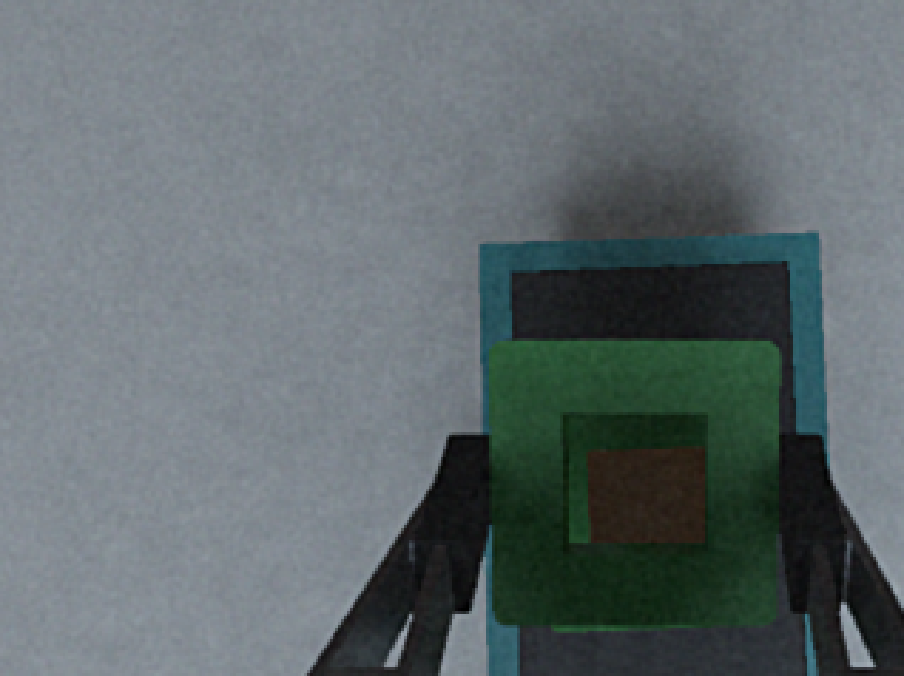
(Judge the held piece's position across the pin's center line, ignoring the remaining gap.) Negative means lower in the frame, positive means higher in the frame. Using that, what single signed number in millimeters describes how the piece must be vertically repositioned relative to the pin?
-6 mm

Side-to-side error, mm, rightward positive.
-2 mm

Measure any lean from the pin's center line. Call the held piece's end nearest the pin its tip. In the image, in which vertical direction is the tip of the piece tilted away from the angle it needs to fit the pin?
Up

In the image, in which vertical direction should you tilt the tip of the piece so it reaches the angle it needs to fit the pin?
Down

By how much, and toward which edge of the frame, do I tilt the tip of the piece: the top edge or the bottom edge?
11° toward the bottom edge

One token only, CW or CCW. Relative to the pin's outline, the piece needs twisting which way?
CCW

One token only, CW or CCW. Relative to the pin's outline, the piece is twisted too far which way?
CW

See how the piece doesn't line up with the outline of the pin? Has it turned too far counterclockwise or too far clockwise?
clockwise
